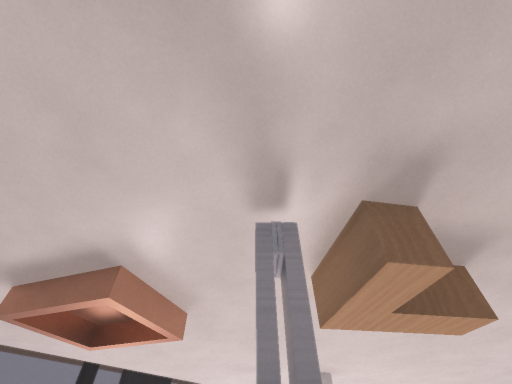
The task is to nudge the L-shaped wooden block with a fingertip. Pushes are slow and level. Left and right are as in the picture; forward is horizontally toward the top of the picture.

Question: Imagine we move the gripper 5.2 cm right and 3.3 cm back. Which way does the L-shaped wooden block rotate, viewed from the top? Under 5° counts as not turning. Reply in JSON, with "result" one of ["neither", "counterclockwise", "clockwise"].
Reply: {"result": "neither"}

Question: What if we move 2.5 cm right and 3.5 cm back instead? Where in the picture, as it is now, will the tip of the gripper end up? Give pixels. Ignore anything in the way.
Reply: (315, 271)

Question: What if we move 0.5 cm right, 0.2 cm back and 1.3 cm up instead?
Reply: (288, 261)

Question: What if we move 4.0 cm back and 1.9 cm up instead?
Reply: (272, 310)

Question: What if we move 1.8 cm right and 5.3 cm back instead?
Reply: (298, 286)
